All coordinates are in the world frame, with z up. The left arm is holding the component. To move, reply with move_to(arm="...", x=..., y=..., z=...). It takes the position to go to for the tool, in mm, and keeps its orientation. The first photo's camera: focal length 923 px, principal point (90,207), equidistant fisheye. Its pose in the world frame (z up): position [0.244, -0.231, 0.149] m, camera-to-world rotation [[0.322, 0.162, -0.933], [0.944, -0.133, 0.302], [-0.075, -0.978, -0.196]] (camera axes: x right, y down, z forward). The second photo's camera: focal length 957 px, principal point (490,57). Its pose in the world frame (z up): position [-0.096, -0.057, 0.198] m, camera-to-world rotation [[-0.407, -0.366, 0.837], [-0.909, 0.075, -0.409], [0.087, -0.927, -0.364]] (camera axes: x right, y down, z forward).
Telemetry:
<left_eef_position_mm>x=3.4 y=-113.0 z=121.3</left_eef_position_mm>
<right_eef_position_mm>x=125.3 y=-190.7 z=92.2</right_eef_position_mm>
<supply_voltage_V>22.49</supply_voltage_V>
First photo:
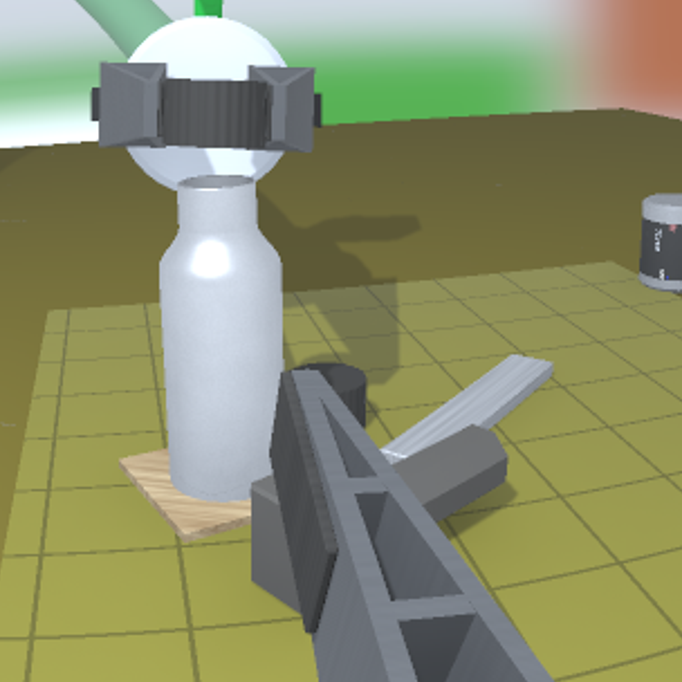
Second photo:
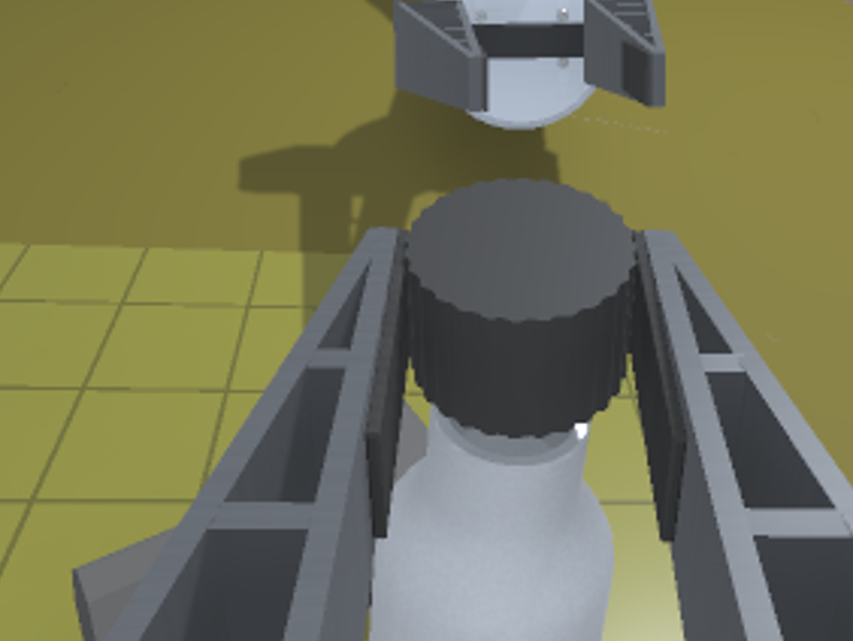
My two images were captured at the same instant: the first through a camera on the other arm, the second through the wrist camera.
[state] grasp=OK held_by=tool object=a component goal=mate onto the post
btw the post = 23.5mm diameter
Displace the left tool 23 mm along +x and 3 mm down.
move_to(arm="left", x=26.4, y=-113.0, z=118.3)
